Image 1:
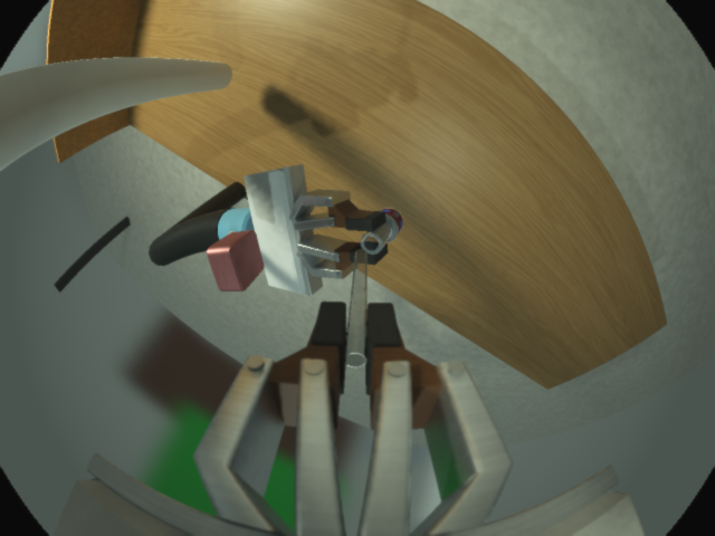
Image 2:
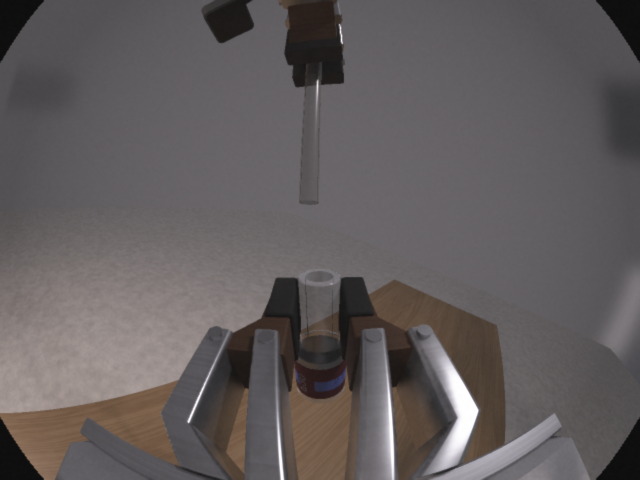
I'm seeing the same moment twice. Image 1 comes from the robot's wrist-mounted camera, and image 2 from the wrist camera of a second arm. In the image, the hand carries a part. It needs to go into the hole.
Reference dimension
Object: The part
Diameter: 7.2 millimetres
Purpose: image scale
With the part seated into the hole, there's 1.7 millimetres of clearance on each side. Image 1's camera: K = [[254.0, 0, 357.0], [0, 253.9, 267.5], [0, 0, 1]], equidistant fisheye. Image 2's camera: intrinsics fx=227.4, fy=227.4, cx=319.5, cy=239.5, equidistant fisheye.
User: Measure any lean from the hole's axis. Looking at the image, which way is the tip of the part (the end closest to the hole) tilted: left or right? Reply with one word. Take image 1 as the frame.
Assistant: left
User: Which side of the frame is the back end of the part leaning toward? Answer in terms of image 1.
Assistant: Right
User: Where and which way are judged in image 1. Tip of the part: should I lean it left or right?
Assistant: Right.
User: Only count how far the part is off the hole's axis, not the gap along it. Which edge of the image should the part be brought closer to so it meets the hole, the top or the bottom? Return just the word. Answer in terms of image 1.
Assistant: bottom
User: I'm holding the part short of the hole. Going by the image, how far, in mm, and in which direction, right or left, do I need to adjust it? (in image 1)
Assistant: 1.8 mm, left
